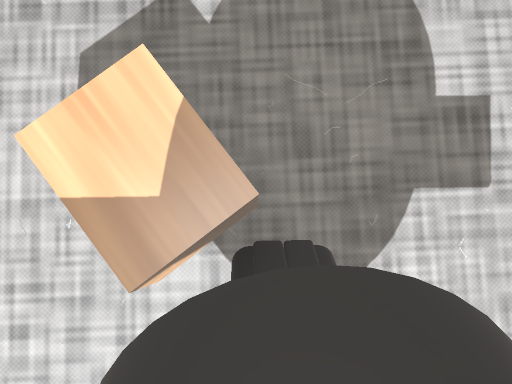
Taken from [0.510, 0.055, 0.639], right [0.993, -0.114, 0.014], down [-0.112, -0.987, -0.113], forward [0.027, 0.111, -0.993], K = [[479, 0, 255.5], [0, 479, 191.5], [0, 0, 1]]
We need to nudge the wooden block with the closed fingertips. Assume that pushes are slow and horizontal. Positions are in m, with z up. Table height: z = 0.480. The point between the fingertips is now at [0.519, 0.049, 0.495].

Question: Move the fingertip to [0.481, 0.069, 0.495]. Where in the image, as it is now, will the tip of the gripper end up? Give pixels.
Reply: [148, 209]

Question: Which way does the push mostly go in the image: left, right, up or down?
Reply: left

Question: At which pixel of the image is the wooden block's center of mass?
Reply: [152, 176]

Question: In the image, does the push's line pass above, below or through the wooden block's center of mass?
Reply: Below it

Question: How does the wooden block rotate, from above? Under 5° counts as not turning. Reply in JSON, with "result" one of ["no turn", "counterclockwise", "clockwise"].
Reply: {"result": "clockwise"}

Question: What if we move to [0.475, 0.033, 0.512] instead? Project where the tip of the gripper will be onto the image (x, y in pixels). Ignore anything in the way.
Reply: [122, 346]

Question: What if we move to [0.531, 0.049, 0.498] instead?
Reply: [324, 257]
